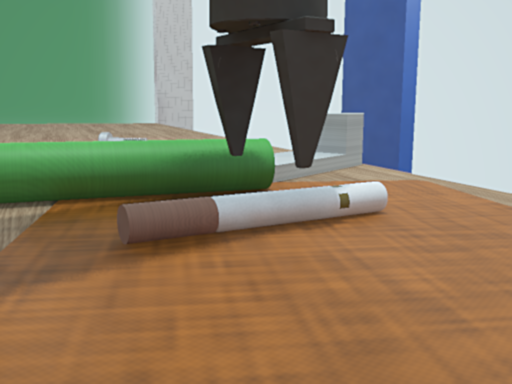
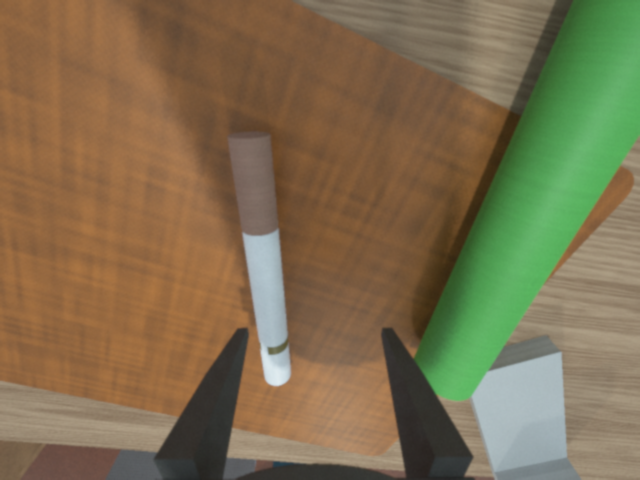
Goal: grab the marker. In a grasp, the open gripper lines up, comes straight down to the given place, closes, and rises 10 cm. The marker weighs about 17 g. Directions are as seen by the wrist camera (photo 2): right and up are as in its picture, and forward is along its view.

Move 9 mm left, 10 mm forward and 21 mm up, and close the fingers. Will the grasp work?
Yes

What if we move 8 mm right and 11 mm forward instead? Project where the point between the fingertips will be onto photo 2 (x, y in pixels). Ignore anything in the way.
(331, 324)

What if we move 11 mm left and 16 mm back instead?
(287, 343)

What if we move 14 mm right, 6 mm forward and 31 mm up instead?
(343, 263)
